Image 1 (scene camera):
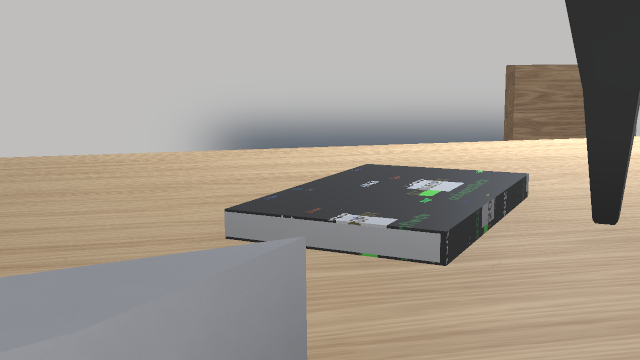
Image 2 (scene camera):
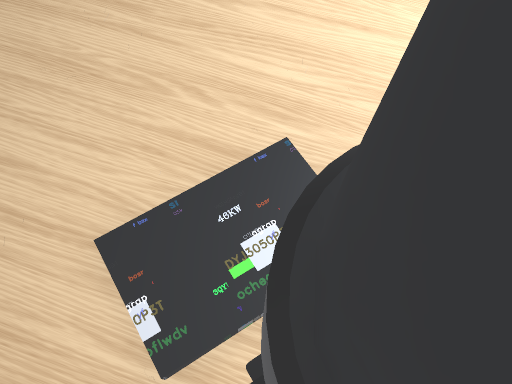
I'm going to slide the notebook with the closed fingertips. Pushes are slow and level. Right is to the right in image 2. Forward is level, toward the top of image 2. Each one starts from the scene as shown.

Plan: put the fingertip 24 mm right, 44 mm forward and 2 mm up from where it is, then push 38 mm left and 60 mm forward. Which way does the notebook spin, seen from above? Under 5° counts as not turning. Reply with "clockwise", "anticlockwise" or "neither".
anticlockwise

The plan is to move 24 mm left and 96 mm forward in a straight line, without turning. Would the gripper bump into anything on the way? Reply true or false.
true

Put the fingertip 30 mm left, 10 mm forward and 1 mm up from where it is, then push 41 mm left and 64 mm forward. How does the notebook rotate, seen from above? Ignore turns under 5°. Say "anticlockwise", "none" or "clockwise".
clockwise

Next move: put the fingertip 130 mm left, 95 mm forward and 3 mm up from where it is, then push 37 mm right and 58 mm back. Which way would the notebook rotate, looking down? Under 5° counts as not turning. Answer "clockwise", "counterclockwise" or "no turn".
counterclockwise

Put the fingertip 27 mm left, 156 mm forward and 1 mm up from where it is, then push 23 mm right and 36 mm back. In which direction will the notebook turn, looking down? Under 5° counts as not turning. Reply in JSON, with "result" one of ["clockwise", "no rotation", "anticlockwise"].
{"result": "clockwise"}
